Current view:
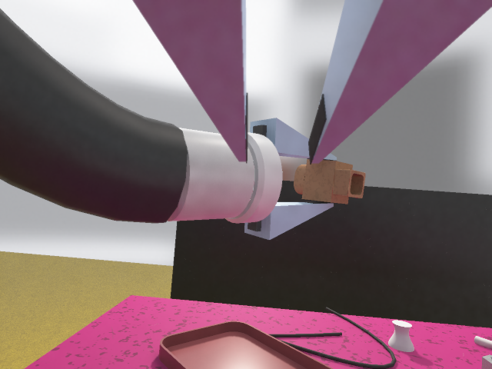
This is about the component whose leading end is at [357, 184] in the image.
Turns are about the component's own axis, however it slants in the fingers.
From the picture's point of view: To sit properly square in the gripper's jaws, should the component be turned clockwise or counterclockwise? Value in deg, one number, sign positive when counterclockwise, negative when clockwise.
4.4
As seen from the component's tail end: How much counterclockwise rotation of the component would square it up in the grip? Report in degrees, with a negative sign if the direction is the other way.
-4.4
